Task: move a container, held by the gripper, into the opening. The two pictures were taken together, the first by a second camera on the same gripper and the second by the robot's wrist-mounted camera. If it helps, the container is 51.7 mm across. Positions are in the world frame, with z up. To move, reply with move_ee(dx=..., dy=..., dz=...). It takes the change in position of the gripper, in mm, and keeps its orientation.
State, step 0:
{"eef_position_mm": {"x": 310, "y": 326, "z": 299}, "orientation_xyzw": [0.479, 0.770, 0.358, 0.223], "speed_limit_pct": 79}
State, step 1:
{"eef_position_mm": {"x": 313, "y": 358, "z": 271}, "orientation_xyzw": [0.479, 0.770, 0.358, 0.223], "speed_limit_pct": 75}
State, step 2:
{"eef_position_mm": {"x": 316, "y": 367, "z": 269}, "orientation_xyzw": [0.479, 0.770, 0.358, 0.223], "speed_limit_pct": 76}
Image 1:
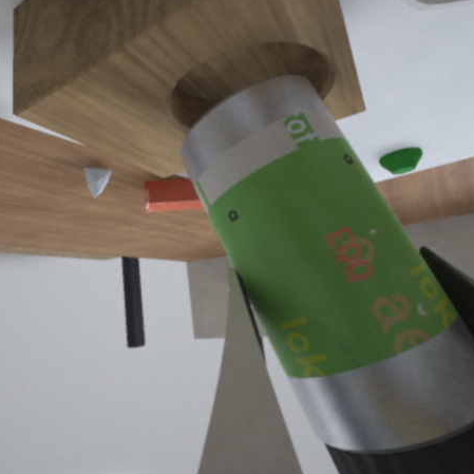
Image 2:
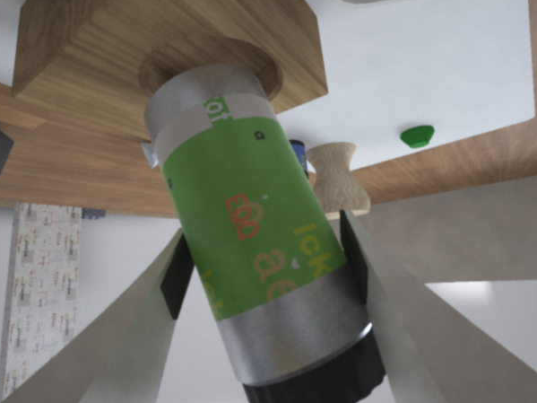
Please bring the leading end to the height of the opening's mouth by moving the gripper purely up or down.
move_ee(dx=0, dy=0, dz=-11)
